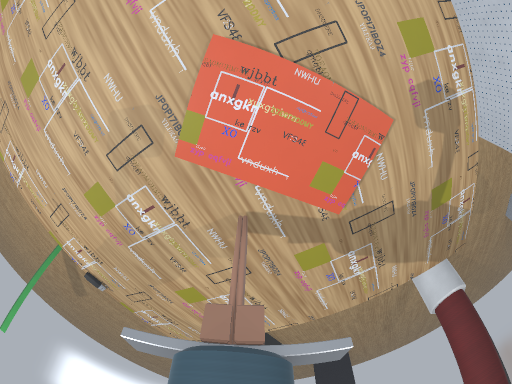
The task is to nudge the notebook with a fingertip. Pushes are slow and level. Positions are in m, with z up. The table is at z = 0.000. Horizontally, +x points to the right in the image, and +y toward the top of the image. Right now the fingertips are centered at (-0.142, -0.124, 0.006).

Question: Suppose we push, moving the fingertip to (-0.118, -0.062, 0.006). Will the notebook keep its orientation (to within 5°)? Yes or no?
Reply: Yes

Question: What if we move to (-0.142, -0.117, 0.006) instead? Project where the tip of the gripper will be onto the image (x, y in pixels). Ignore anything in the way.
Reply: (242, 218)

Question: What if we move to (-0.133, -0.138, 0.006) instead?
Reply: (254, 239)

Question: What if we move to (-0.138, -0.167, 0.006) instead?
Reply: (249, 262)
